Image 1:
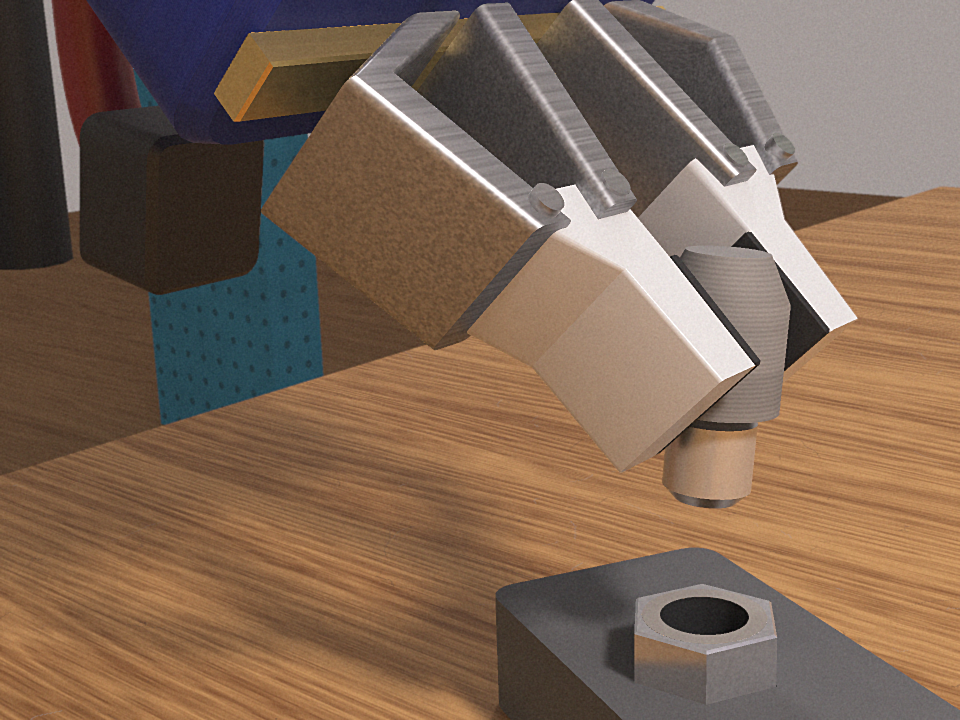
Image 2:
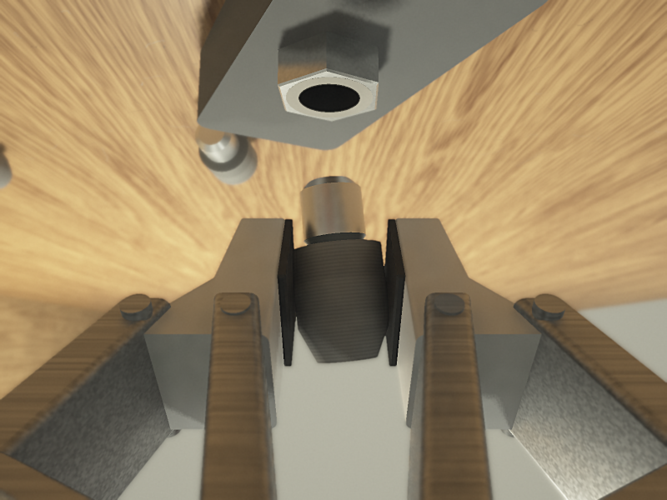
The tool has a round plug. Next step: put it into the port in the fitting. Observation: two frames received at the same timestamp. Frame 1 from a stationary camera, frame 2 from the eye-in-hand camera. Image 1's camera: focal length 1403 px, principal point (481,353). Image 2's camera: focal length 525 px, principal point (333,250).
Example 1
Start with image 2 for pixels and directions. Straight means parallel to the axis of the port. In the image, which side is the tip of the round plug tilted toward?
Left
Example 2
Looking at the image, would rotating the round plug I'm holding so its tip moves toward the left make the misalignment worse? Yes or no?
Yes
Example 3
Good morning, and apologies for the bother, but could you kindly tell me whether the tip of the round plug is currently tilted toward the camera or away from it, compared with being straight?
Toward
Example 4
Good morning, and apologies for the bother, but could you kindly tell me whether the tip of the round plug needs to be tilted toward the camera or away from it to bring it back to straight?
Away
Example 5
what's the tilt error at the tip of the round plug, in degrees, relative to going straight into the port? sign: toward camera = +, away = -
+2°
